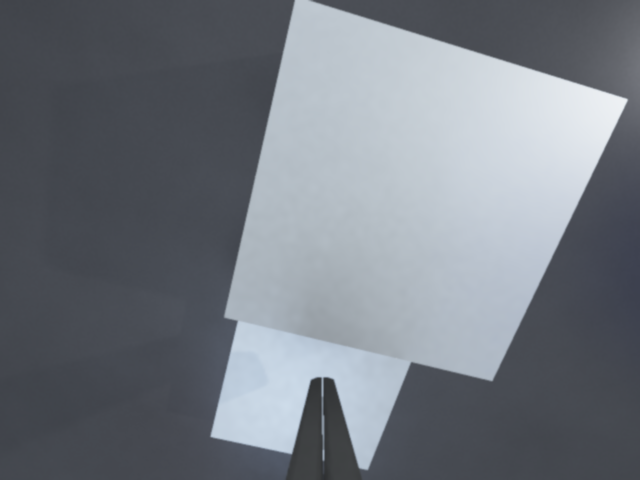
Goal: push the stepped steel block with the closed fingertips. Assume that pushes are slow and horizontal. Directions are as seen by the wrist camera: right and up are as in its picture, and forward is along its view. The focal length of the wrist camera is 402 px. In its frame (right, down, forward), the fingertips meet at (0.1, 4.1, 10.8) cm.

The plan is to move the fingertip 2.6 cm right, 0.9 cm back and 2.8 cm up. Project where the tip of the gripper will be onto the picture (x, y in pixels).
(428, 290)

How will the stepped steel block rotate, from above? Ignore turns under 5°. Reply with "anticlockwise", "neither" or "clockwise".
anticlockwise

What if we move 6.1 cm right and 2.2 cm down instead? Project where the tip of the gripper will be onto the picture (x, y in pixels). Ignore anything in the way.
(547, 471)

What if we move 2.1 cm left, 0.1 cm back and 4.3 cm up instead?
(243, 232)

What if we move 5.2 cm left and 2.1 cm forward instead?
(160, 366)

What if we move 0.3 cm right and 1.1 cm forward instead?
(333, 377)

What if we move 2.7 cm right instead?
(423, 390)

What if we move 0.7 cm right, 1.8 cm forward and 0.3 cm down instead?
(343, 378)

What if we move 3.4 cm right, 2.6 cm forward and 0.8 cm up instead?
(425, 339)
